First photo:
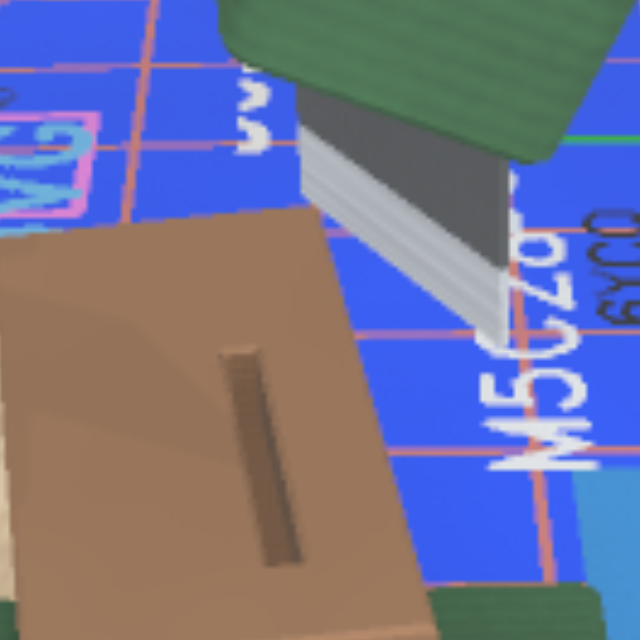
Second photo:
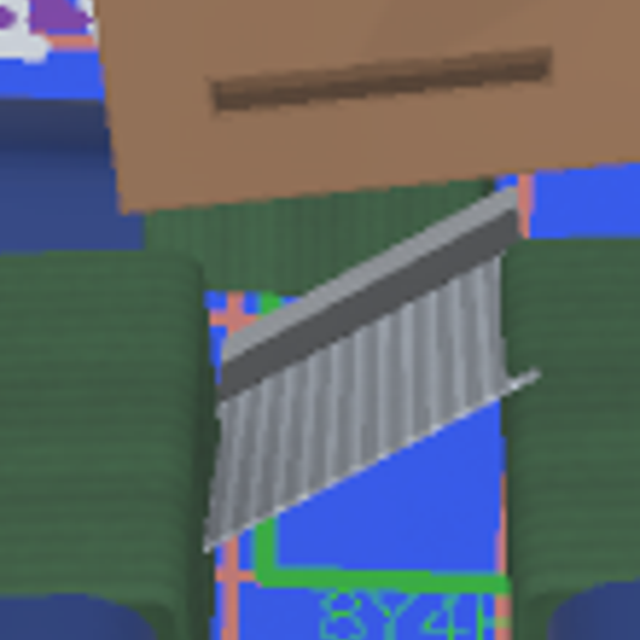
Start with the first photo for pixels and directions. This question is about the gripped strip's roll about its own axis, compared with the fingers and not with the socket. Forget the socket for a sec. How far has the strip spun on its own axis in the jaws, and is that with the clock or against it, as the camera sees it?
28 degrees against the clock
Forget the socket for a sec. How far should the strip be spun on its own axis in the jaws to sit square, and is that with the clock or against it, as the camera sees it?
28 degrees with the clock
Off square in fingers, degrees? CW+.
-28°
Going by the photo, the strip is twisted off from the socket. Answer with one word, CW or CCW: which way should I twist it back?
CW
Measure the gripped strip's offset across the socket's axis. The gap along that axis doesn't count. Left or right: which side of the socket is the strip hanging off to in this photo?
right
